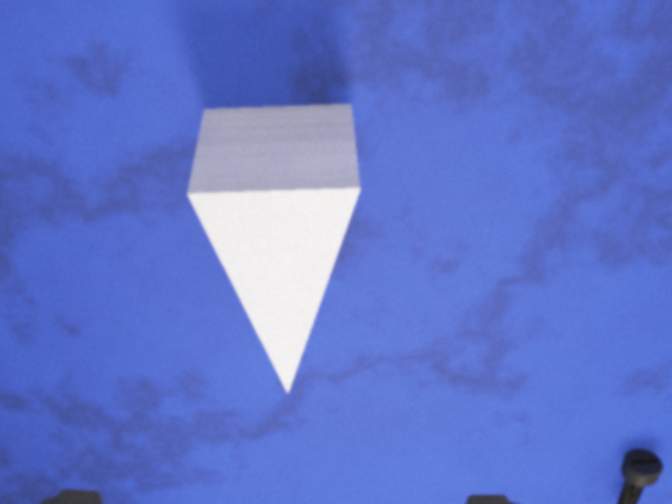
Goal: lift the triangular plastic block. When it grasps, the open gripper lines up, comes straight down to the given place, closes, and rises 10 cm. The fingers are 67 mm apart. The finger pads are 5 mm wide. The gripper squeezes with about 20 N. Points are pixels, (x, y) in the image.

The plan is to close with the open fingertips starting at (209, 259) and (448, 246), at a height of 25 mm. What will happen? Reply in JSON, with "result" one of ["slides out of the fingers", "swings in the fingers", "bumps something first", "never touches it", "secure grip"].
{"result": "secure grip"}
